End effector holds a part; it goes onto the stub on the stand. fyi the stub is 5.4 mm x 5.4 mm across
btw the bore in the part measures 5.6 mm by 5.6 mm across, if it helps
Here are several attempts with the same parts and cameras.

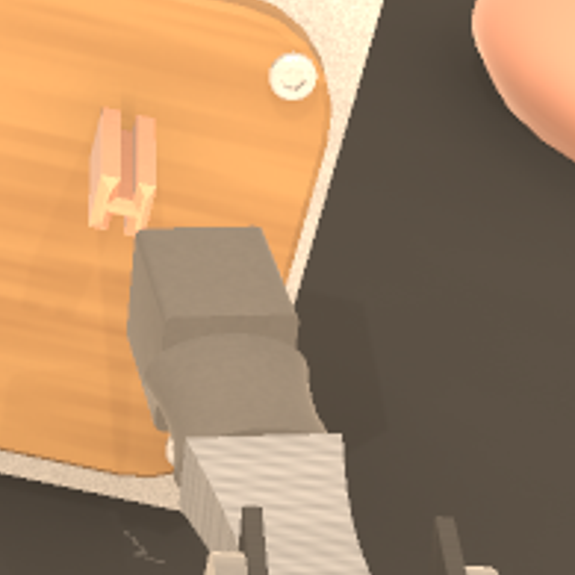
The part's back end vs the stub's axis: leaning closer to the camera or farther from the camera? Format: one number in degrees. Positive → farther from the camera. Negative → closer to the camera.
+9
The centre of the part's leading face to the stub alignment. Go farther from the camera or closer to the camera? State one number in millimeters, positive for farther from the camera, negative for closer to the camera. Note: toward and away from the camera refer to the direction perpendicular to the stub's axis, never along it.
-2.2
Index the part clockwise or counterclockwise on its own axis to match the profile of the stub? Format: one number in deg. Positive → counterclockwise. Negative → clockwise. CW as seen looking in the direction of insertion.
-10
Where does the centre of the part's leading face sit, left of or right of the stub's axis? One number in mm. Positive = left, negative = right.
-6.4
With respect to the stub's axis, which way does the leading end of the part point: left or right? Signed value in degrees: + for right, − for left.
-9
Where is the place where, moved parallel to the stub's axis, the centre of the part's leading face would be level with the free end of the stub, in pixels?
(190, 231)

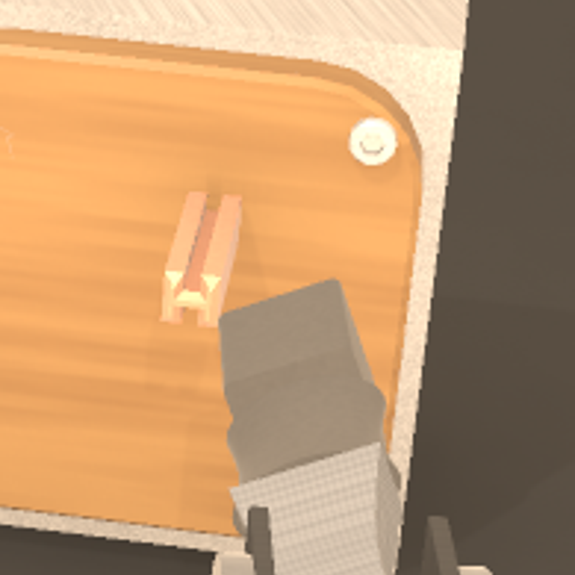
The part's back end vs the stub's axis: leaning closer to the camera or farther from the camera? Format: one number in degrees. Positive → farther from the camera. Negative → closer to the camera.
-4
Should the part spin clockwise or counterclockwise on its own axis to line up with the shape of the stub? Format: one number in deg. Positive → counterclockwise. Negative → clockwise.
-23
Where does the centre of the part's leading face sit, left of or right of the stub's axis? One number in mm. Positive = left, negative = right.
-10.7
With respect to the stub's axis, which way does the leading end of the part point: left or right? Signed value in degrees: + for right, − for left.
-8
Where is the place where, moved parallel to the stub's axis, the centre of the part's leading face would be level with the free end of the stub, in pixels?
(302, 315)

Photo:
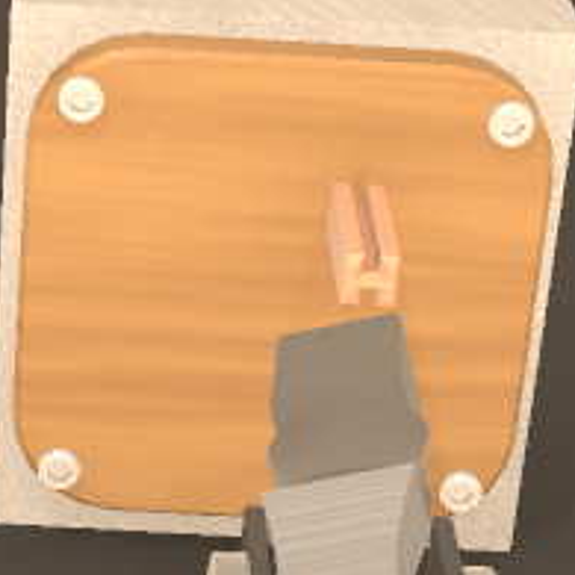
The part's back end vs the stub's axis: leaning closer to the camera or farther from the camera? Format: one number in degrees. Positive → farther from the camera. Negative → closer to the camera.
-5
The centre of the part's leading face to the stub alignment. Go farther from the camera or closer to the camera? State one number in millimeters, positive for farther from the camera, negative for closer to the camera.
-1.5
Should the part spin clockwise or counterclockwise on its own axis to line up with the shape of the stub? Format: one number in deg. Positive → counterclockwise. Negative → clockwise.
-18
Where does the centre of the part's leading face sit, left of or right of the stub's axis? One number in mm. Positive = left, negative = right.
+3.5
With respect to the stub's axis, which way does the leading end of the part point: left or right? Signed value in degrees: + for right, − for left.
+4
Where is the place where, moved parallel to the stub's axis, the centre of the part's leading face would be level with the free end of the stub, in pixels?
(337, 305)

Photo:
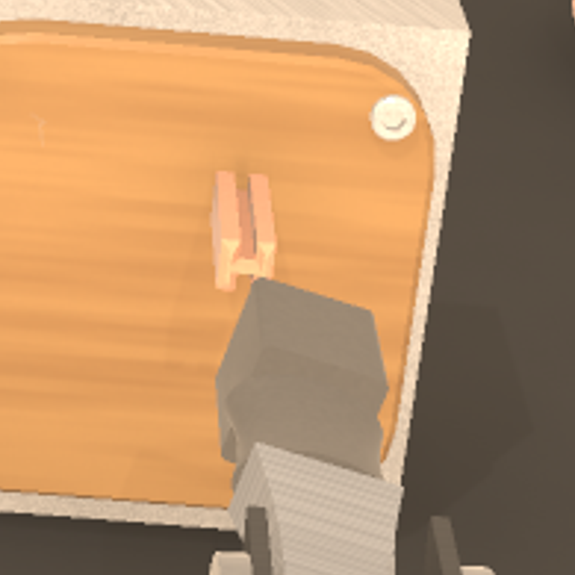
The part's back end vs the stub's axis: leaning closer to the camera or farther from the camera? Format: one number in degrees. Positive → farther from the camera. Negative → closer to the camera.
0
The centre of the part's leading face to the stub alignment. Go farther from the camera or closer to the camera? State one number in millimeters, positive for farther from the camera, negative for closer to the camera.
+0.7
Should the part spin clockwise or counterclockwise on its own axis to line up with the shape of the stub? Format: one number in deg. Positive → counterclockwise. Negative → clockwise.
+14
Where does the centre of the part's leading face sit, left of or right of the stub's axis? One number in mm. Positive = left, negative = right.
-3.6
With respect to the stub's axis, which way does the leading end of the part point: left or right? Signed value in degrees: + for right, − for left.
0
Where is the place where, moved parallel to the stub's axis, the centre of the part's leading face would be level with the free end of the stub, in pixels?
(282, 260)

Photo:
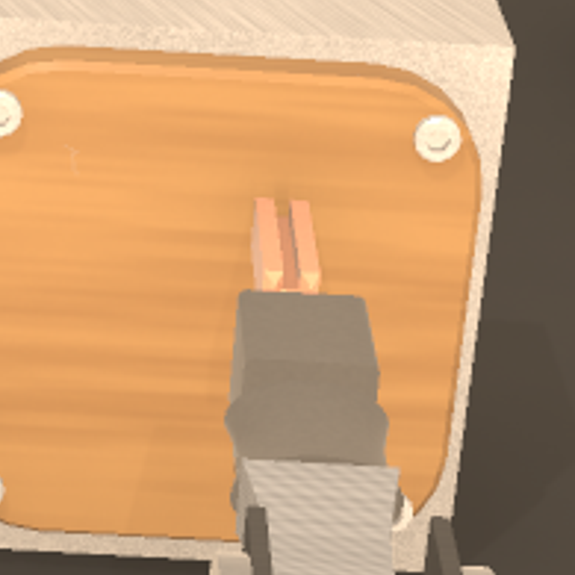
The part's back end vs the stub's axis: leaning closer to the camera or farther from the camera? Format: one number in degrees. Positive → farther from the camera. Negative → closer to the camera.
0
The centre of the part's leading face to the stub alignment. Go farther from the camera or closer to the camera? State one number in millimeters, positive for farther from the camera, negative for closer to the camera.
0.0
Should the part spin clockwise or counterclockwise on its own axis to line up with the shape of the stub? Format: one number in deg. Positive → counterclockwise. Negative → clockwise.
0
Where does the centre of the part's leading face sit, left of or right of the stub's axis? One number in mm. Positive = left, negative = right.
0.0
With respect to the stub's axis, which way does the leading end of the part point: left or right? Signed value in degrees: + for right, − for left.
0
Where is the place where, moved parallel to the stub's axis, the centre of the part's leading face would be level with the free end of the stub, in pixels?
(290, 302)

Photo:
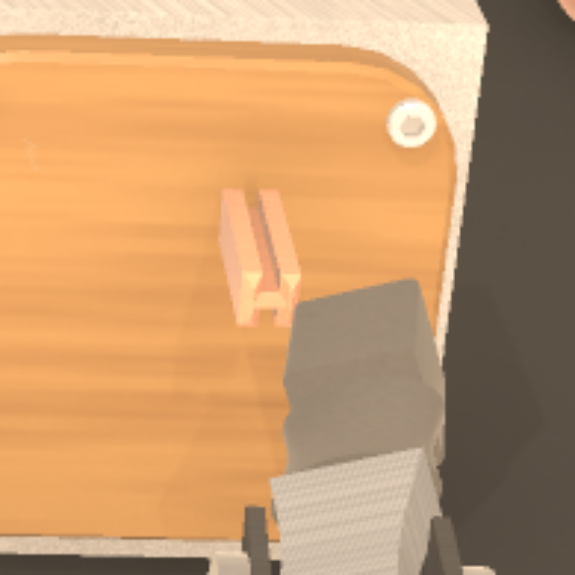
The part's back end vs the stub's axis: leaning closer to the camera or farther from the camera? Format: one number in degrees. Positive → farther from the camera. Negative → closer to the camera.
-5
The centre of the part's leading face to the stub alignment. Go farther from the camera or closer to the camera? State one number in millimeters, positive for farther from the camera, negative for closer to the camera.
-6.1
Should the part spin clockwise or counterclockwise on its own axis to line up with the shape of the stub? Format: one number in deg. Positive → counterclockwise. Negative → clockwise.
-20
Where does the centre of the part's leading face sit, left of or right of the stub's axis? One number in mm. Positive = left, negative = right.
-7.8
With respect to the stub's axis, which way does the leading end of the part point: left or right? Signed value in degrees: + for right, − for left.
+10
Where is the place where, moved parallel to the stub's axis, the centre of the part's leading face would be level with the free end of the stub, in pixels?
(368, 338)
